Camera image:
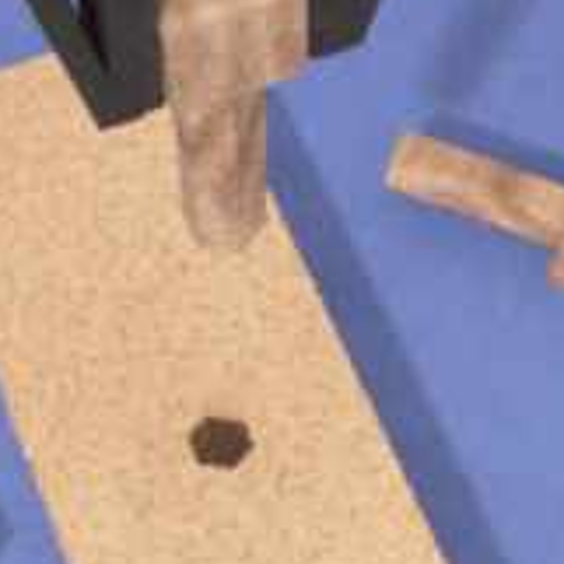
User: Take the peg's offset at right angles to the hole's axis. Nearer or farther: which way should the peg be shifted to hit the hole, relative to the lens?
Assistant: Nearer
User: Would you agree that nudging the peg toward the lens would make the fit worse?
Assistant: No
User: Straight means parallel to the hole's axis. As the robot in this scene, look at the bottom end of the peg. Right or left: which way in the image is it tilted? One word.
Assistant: right
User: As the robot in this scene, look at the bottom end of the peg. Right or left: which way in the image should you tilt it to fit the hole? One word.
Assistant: left
